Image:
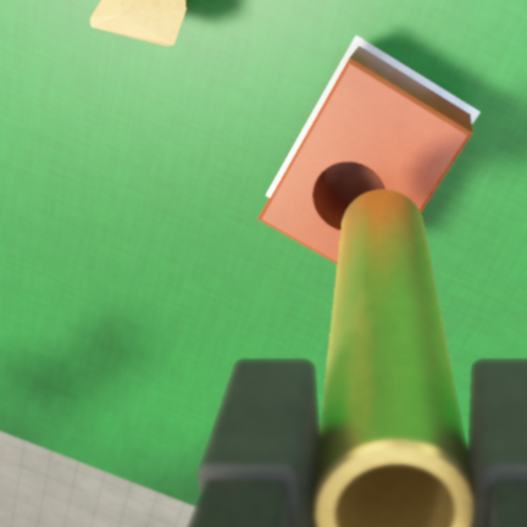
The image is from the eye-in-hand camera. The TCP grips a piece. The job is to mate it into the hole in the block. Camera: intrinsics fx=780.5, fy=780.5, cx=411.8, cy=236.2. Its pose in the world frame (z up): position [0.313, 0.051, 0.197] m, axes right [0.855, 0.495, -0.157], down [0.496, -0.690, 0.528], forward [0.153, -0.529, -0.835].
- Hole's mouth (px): (349, 197)
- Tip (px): (382, 228)
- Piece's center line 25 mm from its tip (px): (384, 271)
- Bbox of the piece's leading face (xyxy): [341, 189, 423, 266]
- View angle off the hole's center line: 20 degrees
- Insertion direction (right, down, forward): [0.05, -0.37, 0.93]
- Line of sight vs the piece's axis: 20 degrees
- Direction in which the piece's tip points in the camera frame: [-0.05, -0.35, 0.94]
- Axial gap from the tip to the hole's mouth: 22.1 mm
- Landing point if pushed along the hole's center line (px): (390, 197)

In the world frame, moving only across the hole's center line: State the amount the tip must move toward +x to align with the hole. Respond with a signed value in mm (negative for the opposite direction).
-8.8

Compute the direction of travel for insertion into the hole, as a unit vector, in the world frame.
[0.00, -0.22, -0.98]

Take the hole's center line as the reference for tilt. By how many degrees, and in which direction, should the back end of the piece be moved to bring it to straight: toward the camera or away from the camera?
3°, away from the camera

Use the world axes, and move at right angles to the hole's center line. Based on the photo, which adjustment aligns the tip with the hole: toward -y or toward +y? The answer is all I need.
-y

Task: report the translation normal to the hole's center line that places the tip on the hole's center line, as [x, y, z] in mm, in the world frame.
[-8.8, -5.3, 1.2]

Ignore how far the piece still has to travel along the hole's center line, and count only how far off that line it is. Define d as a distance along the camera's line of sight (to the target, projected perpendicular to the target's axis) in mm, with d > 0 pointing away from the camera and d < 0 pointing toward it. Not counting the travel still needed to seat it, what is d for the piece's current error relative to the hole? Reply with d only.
-3.1

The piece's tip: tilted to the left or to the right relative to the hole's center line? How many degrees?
5 degrees left

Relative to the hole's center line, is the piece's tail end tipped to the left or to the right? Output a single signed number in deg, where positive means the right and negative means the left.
+5
